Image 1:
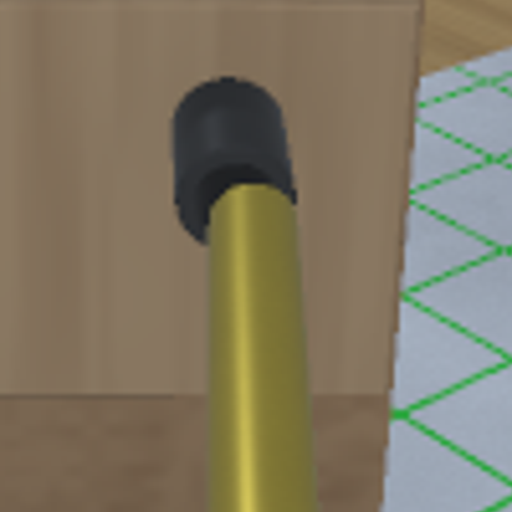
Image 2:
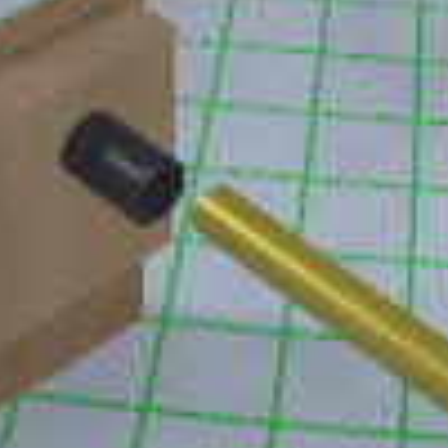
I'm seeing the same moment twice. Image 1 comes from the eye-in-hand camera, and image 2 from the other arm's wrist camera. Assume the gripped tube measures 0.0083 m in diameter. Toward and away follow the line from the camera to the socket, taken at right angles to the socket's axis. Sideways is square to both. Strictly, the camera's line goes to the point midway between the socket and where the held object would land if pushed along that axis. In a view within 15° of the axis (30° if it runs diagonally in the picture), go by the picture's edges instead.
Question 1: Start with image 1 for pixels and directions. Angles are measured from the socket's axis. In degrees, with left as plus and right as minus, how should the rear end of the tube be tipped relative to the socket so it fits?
-2°

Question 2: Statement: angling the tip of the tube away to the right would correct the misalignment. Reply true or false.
false

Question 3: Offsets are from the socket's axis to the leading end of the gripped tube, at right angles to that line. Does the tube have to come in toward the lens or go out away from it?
out
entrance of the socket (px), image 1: (235, 202)
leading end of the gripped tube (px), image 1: (253, 223)
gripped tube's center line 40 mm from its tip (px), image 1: (261, 468)
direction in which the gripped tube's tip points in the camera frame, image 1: [0.00, -0.60, 0.80]
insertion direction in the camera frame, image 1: [-0.05, -0.61, 0.79]
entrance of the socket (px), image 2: (160, 194)
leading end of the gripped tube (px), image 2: (211, 208)
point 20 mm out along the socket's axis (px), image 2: (254, 259)
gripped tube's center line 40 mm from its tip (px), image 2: (411, 350)
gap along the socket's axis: 10.1 mm
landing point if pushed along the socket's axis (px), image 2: (165, 176)
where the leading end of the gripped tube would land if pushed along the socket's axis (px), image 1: (247, 174)
